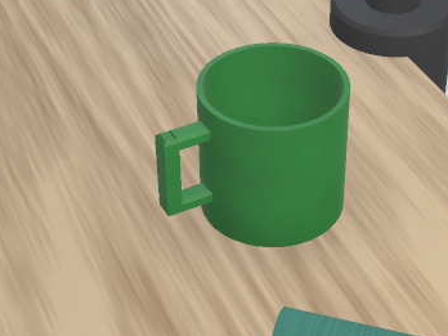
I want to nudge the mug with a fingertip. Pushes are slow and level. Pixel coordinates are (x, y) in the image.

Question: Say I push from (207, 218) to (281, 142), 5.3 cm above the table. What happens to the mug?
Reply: It slides, and turns counterclockwise by about 20° (seen from above).
